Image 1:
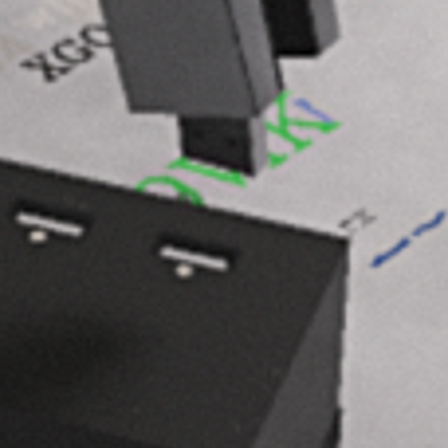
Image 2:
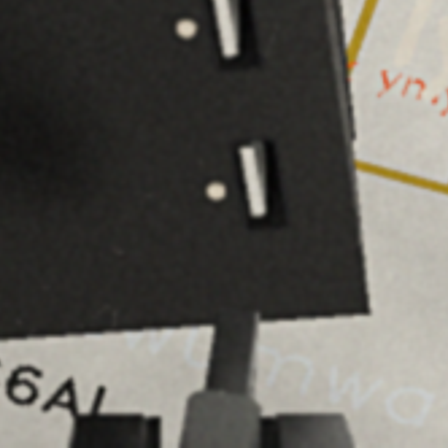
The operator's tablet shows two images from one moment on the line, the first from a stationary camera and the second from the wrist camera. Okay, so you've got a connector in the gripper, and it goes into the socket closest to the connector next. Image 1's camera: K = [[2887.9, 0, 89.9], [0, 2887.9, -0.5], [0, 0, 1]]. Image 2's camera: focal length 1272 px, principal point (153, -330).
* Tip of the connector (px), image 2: (236, 355)
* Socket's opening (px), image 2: (260, 185)
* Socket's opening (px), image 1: (195, 250)
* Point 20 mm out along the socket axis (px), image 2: (259, 316)
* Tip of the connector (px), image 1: (224, 160)
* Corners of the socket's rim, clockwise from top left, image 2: (231, 143), (273, 139), (288, 226), (246, 229)
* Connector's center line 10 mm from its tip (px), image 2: (226, 431)
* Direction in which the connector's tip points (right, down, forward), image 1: [0.09, 0.80, 0.59]
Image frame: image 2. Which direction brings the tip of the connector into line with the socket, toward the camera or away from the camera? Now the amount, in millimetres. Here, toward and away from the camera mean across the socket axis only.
5.3 mm toward
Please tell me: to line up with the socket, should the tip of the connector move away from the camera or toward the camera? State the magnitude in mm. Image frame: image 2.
5.3 mm toward
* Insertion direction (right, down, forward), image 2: [0.08, -0.30, 0.95]
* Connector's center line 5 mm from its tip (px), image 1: (222, 132)
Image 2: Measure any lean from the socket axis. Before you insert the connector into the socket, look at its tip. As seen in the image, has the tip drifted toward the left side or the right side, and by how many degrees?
The right side, 5 degrees
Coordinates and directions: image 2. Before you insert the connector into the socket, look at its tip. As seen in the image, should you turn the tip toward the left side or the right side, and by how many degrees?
The left side, 5 degrees
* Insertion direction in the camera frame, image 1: [0.00, 0.83, 0.56]
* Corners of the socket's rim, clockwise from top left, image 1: (160, 231), (241, 249), (231, 270), (149, 251)
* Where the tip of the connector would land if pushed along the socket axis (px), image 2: (239, 220)
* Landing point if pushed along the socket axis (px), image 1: (220, 270)
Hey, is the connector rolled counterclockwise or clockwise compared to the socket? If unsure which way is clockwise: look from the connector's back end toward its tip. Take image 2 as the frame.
Clockwise
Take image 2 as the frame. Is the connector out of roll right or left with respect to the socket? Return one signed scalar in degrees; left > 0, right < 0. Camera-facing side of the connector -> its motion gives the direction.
-10
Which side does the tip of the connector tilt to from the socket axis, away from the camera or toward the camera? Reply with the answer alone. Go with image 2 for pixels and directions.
Away
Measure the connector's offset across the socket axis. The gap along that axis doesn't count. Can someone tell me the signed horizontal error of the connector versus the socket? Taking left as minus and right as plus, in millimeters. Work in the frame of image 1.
+3.7 mm
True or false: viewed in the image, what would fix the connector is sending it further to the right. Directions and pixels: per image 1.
False
